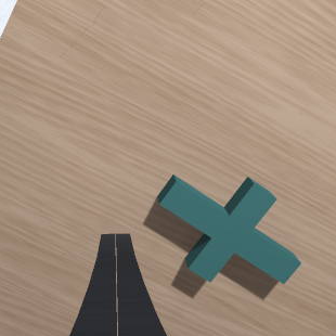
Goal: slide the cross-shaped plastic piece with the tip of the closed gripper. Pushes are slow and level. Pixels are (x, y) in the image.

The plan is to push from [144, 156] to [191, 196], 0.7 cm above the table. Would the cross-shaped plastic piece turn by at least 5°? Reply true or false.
false
